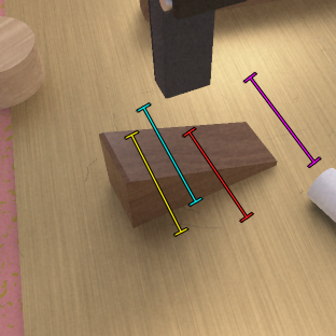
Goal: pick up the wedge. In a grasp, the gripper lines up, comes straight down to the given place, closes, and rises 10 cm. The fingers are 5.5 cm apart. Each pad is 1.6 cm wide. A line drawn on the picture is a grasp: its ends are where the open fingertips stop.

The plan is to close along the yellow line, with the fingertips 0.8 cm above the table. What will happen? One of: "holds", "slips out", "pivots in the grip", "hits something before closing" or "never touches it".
holds
